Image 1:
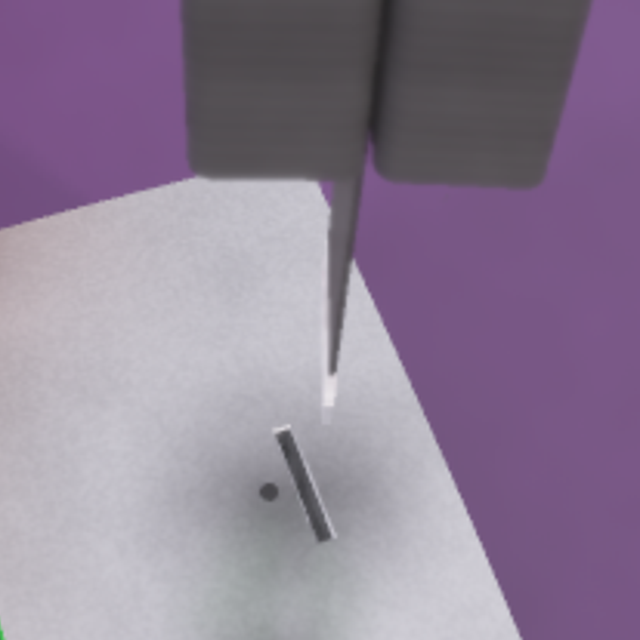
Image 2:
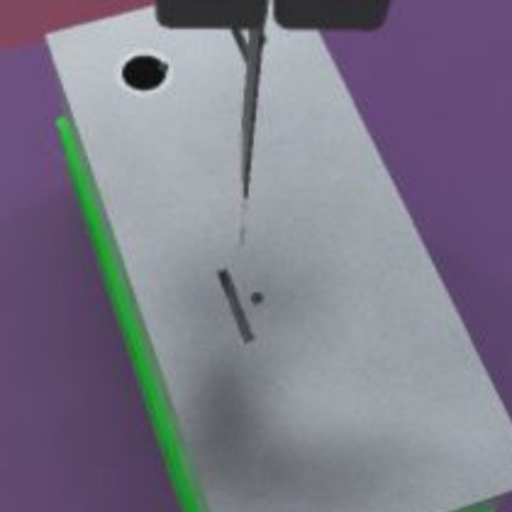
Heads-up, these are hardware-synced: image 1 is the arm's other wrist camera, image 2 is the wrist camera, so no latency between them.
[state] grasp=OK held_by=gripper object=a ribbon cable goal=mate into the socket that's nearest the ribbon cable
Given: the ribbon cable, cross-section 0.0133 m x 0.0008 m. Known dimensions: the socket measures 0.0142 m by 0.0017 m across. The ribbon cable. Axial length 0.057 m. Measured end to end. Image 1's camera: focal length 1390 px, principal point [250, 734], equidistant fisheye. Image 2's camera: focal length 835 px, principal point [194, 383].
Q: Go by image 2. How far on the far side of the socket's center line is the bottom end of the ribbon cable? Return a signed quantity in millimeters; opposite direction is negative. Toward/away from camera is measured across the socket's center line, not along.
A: 1.5
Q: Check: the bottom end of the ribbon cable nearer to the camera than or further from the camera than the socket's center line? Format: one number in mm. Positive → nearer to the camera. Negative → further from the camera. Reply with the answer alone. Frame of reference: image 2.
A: -1.5
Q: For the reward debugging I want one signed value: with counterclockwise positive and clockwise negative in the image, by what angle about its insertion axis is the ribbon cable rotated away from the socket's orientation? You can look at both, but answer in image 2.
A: -19°
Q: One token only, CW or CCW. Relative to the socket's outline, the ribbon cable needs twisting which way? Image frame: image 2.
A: CCW
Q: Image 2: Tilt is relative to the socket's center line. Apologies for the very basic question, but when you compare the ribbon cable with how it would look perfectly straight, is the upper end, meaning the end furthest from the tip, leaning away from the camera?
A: Yes
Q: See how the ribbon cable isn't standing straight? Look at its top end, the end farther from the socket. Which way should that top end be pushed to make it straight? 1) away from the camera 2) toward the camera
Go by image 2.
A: 2
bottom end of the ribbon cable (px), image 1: [325, 357]
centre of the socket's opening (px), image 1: [303, 483]
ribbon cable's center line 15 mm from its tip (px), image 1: [335, 276]
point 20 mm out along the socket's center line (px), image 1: [314, 388]
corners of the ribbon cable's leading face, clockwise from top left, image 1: [319, 293], [329, 293], [330, 424], [321, 423]
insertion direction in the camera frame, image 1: [-0.02, 0.29, 0.96]
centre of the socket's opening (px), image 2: [235, 305]
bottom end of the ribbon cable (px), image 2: [240, 207]
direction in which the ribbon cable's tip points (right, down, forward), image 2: [-0.01, 0.45, 0.89]
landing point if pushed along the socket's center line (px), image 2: [232, 297]
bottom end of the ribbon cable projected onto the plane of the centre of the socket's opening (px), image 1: [308, 495]
